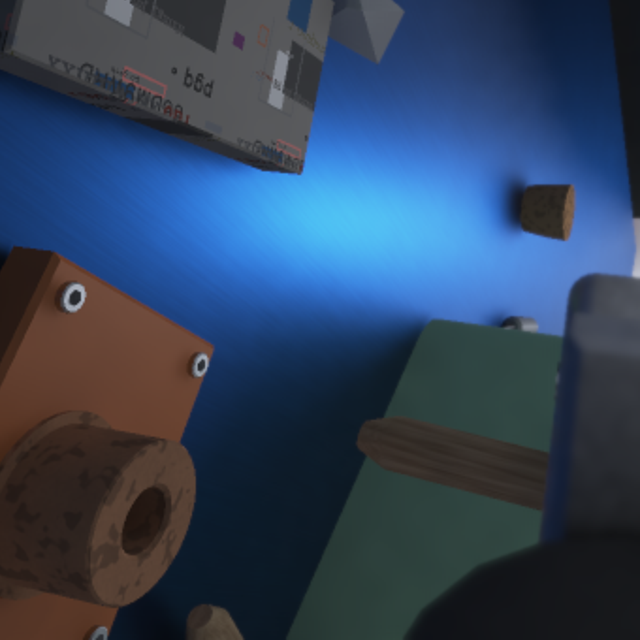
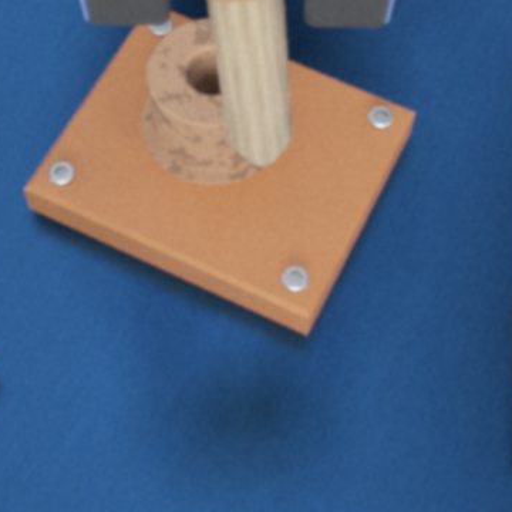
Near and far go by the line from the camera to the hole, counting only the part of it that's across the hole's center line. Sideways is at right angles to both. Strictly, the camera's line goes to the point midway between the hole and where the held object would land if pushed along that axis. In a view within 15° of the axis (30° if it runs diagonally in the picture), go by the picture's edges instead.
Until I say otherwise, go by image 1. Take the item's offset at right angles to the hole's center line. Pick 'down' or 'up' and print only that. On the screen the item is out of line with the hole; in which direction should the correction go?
down

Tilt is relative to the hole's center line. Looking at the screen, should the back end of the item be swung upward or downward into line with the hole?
upward

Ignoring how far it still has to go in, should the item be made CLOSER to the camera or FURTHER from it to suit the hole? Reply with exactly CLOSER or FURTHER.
CLOSER

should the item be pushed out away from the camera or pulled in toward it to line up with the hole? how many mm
pulled in toward the camera, 25 mm

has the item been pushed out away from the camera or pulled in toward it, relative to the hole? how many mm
pushed out away from the camera, 25 mm
